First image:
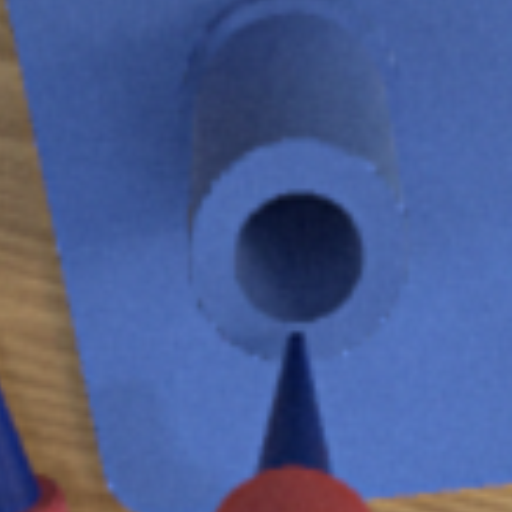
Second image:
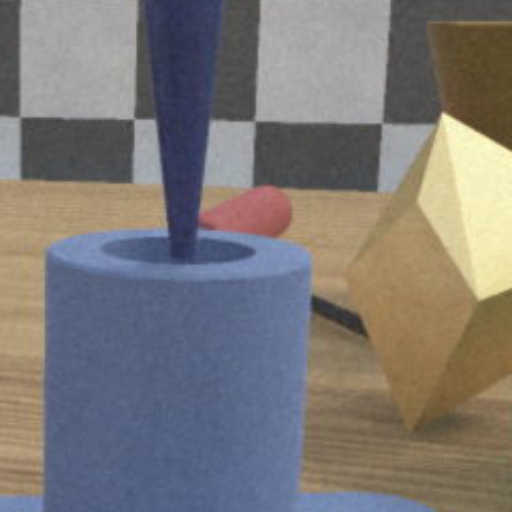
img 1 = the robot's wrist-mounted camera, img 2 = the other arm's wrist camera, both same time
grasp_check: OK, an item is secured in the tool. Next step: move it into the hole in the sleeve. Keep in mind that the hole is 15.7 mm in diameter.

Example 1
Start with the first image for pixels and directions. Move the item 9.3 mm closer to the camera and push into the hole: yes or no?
Yes. It's already straight, so go ahead.
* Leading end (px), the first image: (296, 339)
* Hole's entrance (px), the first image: (298, 259)
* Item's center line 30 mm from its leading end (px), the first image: (293, 477)
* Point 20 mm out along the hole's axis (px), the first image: (302, 340)
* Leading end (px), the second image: (182, 257)
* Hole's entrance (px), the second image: (177, 249)
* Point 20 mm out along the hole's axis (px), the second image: (183, 48)
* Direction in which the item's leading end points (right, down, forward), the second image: [0.04, 0.97, 0.25]
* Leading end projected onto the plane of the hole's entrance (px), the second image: (182, 267)
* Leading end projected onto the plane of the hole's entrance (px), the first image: (296, 335)
